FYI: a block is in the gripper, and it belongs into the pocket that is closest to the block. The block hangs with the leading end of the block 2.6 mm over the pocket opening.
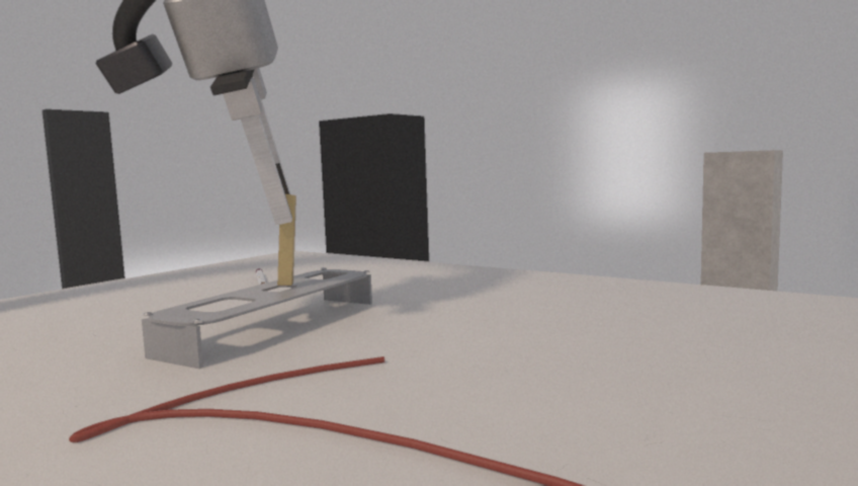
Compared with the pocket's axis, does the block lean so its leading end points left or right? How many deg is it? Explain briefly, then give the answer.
Leading end at (285, 284)
50 mm back along its center line: (287, 218)
If it were straight, that would be at (281, 218)
The difference has a component of 6.5 px right
At about 1.37 px/mm, that's 6.5 / 1.37 = 4.7 mm
Its top leans asin(4.7 / 50) = 5° that way, so its leading end points left
=> 5 degrees left
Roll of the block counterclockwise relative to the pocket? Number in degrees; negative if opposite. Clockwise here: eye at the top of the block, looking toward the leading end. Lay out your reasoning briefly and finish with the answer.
Across its leading end, its midline runs from (279, 284) to (292, 284)
Matched to the pocket, that would run from (280, 283) to (290, 284)
So it's rolled about 37° counterclockwise
=> 37
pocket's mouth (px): (279, 288)
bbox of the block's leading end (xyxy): [277, 283, 293, 285]
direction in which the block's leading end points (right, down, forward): [-0.04, 1.00, 0.02]
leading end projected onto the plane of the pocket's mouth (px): (285, 287)
